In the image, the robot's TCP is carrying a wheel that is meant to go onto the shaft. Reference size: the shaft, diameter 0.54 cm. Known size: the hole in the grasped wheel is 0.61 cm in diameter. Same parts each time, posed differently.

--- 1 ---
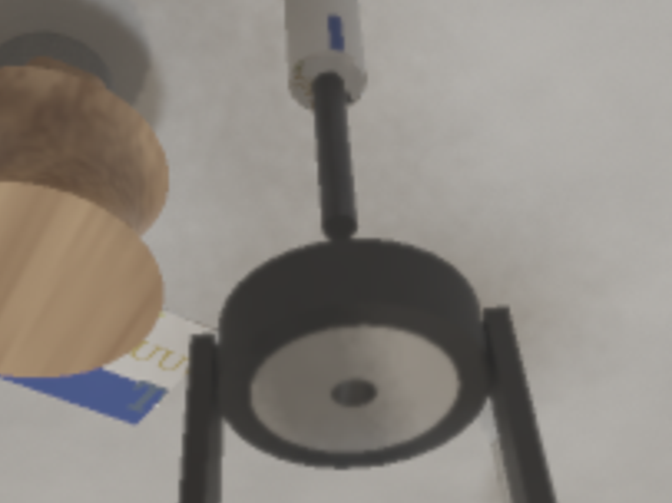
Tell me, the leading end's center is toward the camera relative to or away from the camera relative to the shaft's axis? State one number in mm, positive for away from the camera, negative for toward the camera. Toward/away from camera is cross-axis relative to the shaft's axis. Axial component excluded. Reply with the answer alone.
0
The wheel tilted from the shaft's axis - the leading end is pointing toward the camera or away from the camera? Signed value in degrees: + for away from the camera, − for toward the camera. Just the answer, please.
0
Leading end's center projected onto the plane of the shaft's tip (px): (340, 227)

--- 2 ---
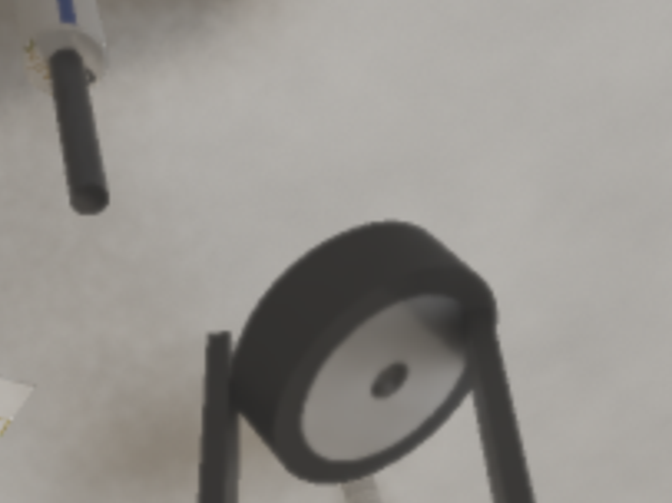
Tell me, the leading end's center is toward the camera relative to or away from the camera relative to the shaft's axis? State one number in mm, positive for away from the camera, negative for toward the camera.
19
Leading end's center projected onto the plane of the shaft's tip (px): (310, 249)

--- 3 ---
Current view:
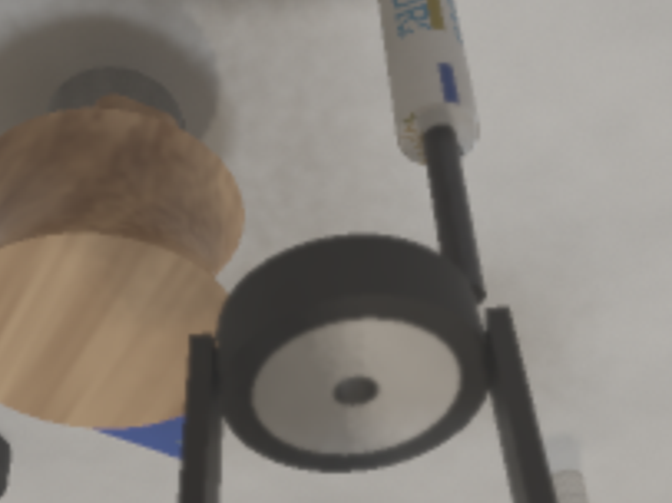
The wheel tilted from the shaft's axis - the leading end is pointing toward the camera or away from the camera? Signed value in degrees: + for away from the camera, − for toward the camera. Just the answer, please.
2
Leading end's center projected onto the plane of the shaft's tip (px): (343, 305)

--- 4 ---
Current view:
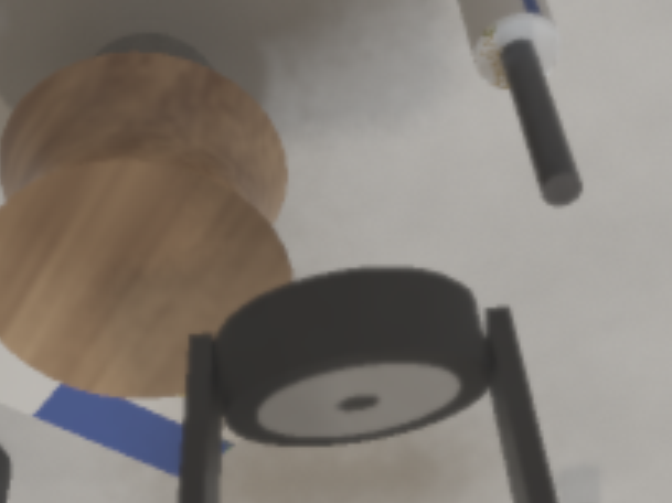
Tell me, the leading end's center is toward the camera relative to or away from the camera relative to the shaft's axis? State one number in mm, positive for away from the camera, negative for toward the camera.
9
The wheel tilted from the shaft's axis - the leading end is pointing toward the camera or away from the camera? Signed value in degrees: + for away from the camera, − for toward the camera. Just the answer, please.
-23
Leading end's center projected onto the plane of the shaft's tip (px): (340, 288)

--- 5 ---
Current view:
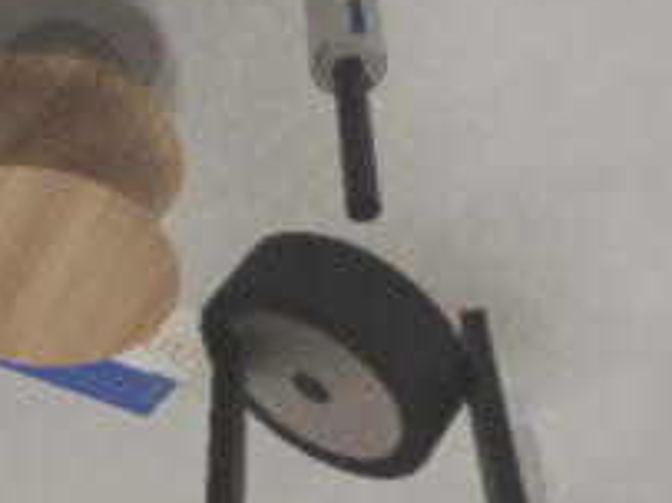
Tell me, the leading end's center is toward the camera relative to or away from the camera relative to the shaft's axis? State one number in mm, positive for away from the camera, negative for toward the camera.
1
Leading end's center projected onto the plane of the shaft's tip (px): (345, 218)

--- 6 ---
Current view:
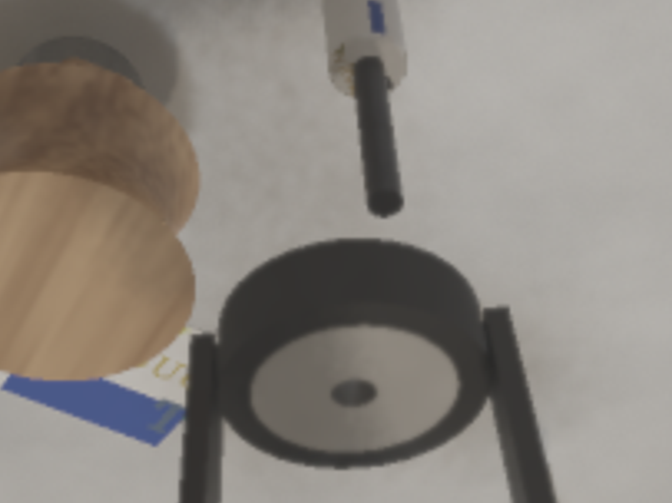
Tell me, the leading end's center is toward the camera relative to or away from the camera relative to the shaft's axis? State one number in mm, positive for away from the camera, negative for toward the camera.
4
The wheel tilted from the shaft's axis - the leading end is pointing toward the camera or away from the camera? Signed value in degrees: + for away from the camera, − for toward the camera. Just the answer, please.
-3
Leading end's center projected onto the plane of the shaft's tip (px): (340, 230)

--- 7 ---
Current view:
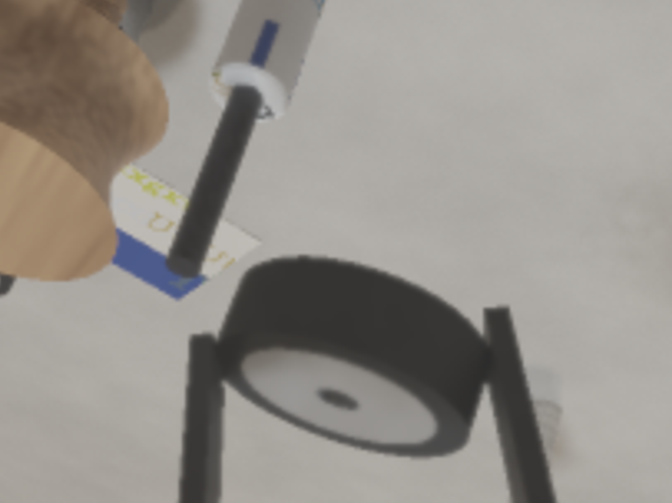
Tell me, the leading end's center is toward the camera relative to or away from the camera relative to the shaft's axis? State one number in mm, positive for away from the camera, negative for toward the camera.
-9
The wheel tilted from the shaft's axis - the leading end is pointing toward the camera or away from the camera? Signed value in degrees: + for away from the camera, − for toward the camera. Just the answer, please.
-7
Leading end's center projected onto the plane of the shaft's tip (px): (371, 297)

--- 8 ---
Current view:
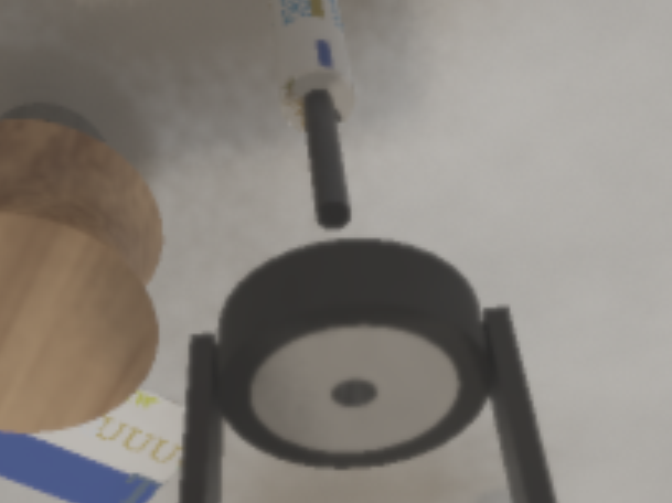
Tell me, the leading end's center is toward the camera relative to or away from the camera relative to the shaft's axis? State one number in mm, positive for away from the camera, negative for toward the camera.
2
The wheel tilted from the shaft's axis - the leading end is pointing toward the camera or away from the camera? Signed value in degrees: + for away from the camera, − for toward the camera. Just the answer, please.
-9
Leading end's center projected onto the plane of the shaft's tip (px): (334, 228)
